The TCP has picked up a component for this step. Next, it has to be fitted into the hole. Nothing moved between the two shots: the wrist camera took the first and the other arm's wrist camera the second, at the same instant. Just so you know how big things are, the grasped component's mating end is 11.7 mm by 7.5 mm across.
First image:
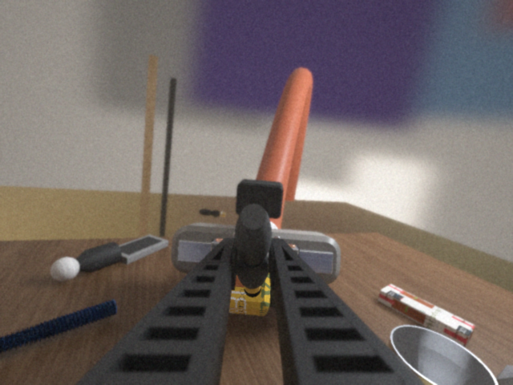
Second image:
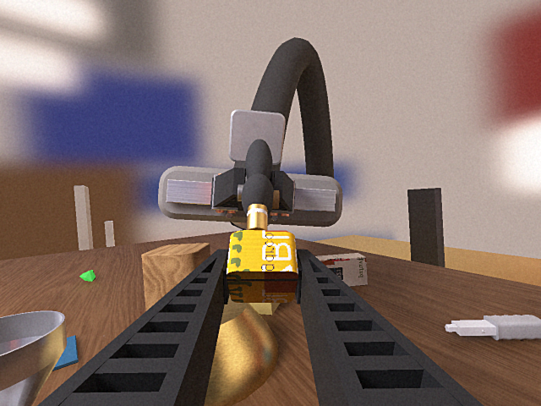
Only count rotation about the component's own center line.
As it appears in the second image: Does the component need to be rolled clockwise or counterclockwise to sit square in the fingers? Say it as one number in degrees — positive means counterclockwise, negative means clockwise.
-3.4
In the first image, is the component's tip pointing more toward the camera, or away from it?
Away
